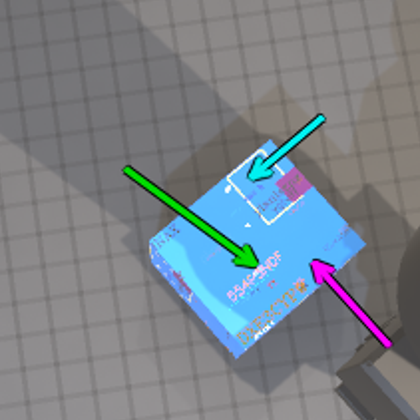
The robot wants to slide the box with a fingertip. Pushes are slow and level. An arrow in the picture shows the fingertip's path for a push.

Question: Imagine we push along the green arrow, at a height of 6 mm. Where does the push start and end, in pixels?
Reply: From [126, 169] to [254, 263]

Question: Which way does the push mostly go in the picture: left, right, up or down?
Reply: right

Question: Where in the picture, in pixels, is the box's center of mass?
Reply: [252, 253]

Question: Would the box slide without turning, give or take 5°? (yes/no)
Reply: yes
